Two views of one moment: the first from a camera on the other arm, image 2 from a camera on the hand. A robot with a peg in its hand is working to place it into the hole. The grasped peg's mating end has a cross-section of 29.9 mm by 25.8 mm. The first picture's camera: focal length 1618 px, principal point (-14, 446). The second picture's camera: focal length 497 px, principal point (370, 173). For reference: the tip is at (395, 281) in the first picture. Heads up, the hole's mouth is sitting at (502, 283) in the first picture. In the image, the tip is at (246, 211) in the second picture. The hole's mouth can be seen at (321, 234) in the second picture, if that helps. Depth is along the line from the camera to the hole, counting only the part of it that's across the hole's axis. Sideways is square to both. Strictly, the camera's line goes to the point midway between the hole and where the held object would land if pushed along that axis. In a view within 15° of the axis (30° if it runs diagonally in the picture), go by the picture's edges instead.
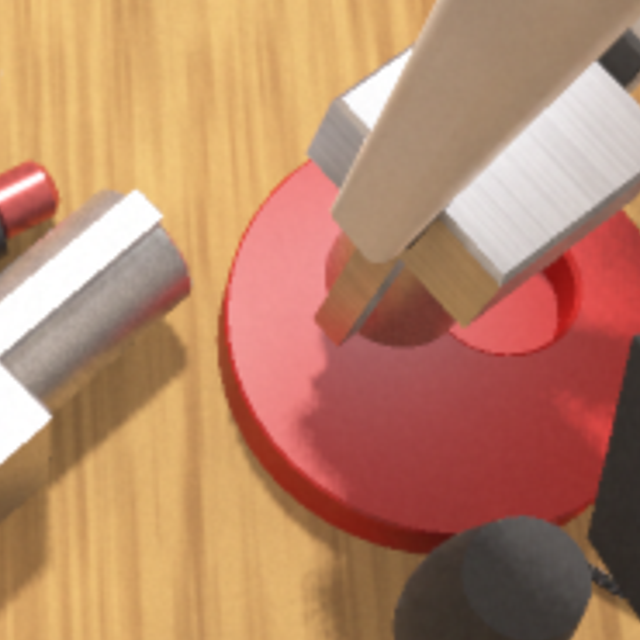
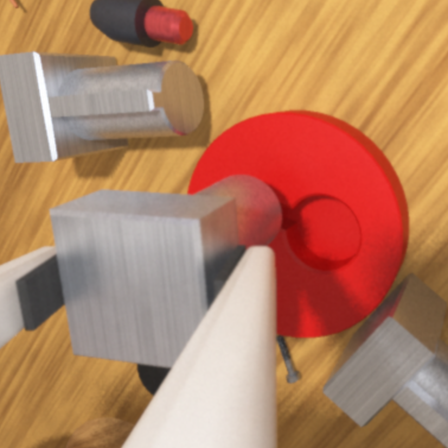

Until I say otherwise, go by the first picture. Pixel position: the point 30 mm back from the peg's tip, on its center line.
(448, 207)
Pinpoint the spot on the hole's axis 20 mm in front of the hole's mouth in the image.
(534, 236)
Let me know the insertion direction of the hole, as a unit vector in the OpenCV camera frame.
[0.03, 0.31, 0.95]
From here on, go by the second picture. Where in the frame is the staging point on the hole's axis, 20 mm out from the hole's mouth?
(299, 253)
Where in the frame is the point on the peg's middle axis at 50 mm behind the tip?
(151, 278)
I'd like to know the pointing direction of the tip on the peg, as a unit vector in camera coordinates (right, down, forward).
[0.20, -0.24, 0.95]
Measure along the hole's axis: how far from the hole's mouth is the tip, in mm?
12.9 mm
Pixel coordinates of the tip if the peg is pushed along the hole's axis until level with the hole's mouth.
(263, 202)
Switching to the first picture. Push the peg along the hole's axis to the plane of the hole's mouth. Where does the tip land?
(380, 310)
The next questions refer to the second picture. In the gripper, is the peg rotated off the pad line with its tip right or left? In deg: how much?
Right, 12 degrees
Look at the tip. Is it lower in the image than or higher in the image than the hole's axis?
Higher
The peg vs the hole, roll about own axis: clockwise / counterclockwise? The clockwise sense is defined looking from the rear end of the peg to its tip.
Counterclockwise
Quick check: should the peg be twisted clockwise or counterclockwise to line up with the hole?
clockwise
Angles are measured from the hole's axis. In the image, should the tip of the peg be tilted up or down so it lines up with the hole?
down
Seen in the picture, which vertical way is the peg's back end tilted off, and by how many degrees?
Down, 3°
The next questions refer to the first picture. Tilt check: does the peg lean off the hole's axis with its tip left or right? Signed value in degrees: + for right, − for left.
-4
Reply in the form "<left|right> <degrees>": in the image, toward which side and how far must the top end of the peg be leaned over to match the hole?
left 4
